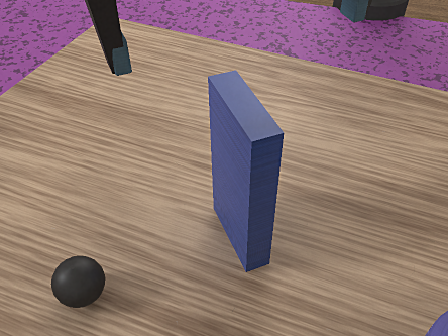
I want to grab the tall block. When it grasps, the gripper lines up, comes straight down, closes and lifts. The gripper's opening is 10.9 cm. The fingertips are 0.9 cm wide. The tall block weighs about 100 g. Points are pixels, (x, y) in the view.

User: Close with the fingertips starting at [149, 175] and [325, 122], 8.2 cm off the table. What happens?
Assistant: It's held firmly, and lifts cleanly.
